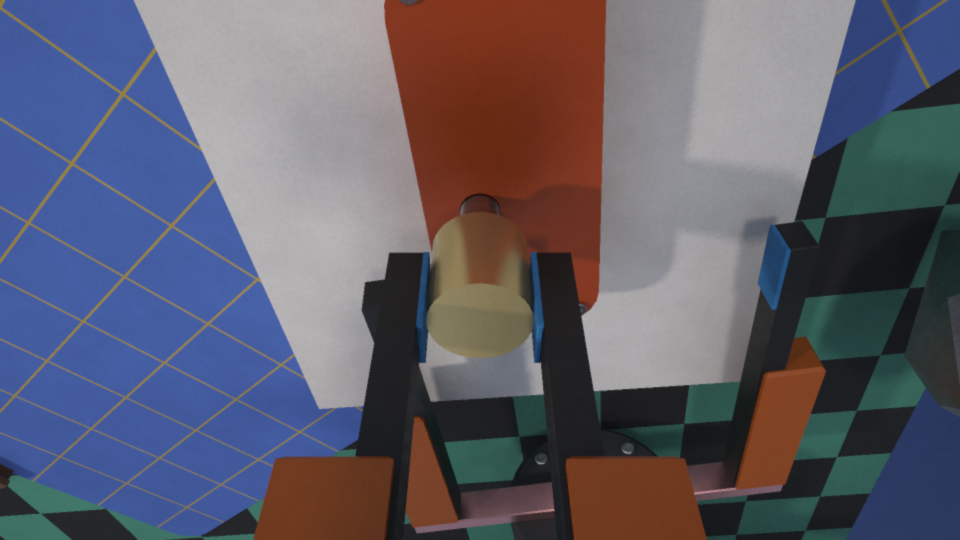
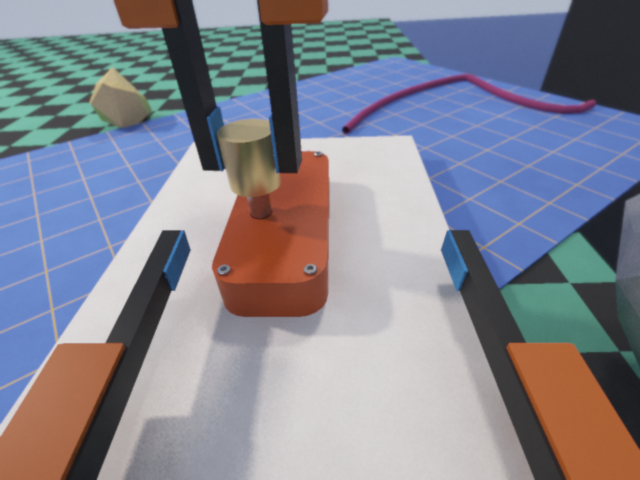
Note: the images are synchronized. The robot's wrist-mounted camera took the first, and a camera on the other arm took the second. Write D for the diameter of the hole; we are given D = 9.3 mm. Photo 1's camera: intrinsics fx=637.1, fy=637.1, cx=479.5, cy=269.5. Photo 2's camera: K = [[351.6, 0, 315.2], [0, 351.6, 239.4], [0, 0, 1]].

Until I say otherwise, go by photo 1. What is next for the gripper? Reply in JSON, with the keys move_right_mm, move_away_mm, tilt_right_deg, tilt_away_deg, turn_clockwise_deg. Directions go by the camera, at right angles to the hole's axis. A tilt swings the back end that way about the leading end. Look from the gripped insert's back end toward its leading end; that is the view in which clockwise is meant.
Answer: {"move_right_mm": 0.0, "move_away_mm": 0.0, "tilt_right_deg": 0, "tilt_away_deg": 0, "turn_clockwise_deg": 0}
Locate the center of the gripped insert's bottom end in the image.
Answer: (480,210)
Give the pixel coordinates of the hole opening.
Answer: (480,210)
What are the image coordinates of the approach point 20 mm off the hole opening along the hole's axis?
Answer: (480,267)
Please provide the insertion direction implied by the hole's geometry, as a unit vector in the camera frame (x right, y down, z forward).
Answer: [0.00, -0.66, 0.75]
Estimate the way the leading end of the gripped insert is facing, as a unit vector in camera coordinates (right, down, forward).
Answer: [0.00, -0.66, 0.75]
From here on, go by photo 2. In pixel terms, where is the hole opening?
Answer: (261,212)
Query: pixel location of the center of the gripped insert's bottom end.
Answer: (261,212)
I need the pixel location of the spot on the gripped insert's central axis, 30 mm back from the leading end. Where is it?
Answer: (248,145)
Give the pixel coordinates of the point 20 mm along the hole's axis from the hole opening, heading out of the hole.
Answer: (253,169)
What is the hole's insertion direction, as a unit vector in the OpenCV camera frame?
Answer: [0.05, 0.76, 0.65]
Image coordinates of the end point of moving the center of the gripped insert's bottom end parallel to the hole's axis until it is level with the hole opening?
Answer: (261,212)
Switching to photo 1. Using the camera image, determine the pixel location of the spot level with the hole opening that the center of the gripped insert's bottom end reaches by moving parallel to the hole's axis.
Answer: (480,210)
